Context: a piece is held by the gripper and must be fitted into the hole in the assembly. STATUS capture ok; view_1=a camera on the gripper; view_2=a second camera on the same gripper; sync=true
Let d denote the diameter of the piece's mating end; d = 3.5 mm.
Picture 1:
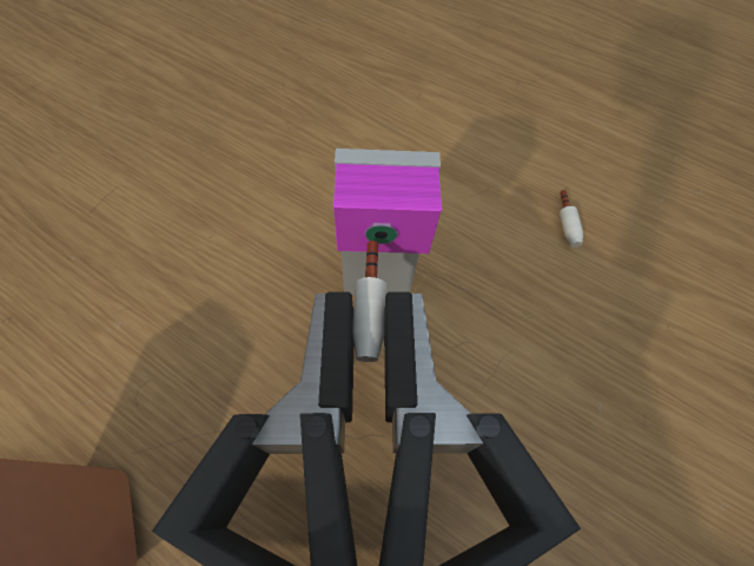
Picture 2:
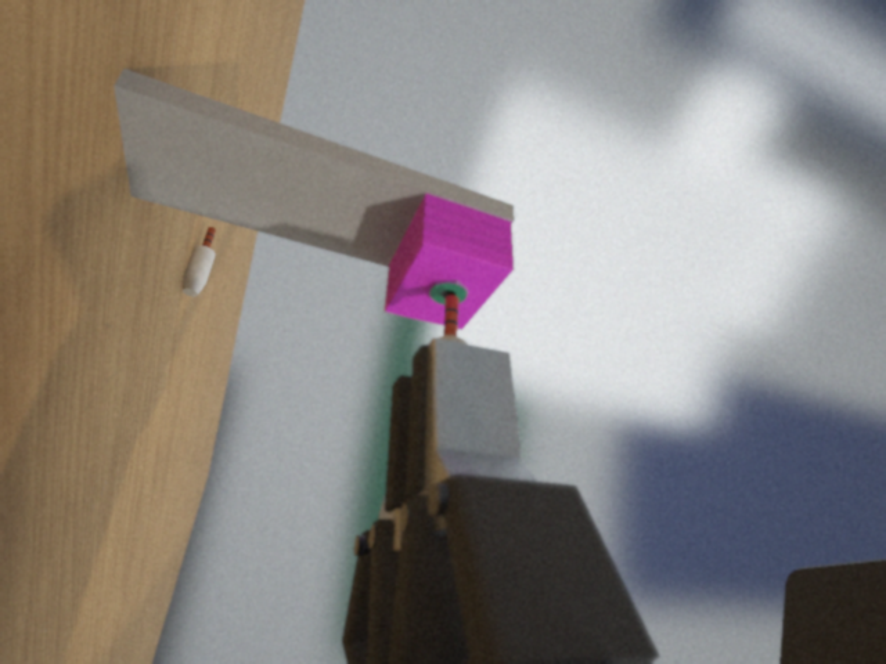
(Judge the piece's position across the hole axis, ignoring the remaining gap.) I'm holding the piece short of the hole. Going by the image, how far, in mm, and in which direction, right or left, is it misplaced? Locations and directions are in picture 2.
0.9 mm, right
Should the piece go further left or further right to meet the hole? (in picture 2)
left
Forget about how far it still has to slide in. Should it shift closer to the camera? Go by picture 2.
No
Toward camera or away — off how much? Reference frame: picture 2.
2.3 mm toward the camera.
